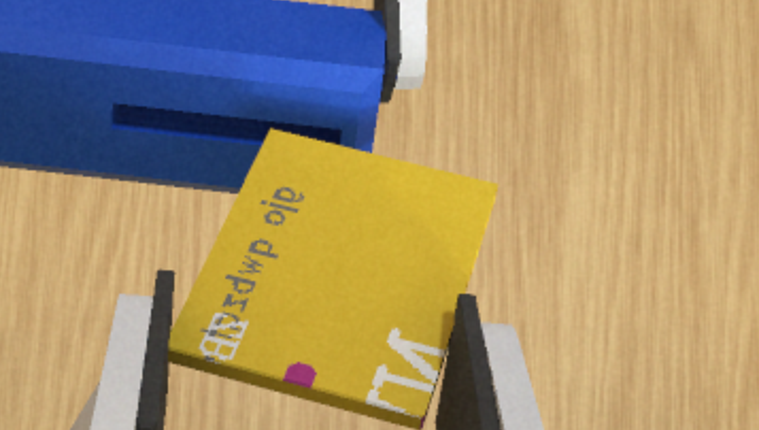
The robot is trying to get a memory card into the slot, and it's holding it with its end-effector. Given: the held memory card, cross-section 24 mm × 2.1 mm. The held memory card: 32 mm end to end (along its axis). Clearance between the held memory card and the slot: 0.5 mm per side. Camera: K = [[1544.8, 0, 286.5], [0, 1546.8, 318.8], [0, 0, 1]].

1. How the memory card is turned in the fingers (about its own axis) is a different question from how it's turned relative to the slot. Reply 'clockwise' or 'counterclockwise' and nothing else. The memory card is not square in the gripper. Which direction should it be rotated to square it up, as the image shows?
clockwise
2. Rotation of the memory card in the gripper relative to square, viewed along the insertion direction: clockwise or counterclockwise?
Counterclockwise
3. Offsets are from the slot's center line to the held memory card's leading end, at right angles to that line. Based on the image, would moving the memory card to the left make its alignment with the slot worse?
No
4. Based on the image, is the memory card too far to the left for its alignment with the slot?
No
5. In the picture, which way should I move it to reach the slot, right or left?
left
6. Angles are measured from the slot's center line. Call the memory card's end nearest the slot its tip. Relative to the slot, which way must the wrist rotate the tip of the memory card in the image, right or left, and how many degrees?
Left, 11.9 degrees
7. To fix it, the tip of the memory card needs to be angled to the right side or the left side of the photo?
It needs to be angled to the left side.
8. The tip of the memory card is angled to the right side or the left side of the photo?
It is angled to the right side.
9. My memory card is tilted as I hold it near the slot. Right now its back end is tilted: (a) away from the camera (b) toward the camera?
a
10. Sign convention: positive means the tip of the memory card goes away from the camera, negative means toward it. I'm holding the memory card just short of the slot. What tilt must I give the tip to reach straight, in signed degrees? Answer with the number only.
11.5
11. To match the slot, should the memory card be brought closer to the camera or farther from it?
Farther
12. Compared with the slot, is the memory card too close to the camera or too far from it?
Too close
